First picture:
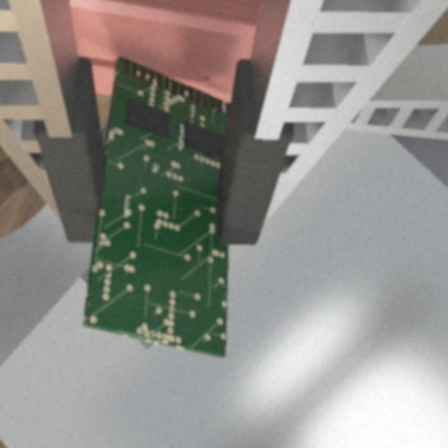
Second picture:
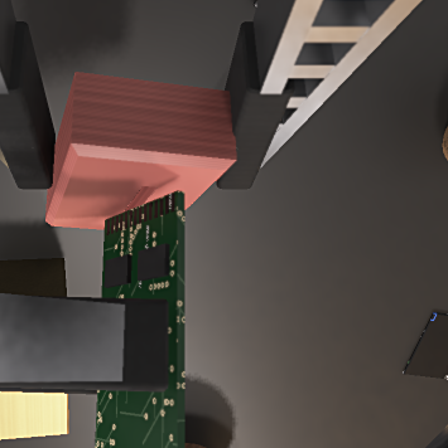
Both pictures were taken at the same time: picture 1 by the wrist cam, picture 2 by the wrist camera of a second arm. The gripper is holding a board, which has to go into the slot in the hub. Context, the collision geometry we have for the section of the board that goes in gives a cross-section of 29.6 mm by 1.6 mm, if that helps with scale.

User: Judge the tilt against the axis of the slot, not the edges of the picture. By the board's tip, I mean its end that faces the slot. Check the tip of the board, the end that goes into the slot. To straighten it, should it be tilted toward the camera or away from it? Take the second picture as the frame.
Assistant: Away from it
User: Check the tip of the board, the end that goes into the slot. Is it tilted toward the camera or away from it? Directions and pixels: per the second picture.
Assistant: Toward the camera
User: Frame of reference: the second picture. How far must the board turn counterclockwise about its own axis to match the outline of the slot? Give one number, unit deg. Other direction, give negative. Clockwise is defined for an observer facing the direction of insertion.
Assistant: 18
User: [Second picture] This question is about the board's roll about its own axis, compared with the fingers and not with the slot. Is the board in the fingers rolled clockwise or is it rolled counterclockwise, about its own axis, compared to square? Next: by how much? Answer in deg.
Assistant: clockwise, 31 degrees
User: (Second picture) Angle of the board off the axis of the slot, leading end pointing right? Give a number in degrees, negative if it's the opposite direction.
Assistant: 1
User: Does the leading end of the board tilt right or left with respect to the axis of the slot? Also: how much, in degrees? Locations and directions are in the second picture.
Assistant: right, 1 degree
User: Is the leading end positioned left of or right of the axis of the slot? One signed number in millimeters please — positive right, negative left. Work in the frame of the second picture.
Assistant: 1.7
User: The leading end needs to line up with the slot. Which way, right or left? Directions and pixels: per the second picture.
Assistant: left
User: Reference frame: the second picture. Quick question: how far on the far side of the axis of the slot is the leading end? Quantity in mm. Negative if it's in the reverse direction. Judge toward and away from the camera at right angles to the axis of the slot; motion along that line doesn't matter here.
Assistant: -8.0
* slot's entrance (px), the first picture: (140, 69)
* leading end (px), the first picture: (176, 81)
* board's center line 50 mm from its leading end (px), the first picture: (160, 300)
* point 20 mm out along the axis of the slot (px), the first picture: (137, 149)
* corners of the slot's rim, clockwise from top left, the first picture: (71, 54), (210, 76), (206, 83), (69, 62)
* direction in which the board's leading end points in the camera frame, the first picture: [0.08, -0.89, 0.45]
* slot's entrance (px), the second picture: (133, 209)
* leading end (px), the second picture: (141, 206)
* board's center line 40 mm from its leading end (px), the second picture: (136, 412)
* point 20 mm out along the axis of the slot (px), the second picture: (131, 300)
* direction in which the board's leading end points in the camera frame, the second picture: [0.03, -0.94, 0.33]
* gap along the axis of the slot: 1.8 mm
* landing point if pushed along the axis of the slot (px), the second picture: (141, 198)
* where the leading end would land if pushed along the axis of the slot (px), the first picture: (176, 74)
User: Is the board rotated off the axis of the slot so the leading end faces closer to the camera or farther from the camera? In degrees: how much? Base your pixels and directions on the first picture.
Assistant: farther, 1 degree
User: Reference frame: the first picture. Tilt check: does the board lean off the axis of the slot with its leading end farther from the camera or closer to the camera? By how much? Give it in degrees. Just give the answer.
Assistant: farther, 1 degree
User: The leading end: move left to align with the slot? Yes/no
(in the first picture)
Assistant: yes
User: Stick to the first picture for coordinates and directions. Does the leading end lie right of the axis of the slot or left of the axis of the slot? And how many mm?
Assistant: right, 8.0 mm
